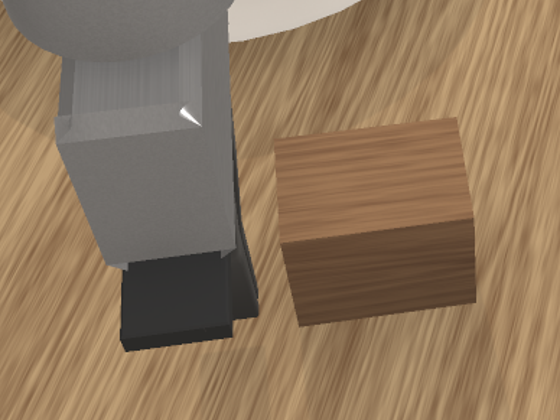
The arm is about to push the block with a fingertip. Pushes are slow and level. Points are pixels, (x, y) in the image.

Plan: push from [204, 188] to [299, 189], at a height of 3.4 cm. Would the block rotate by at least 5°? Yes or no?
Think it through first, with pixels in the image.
In the image, it goes mostly right.
The center of mass is at [377, 222]. Projected to the push's height, it's at [373, 189].
The push's line passes through the center of mass.
Pushing right, through the center of mass, slides it with almost no turn.
Answer: No
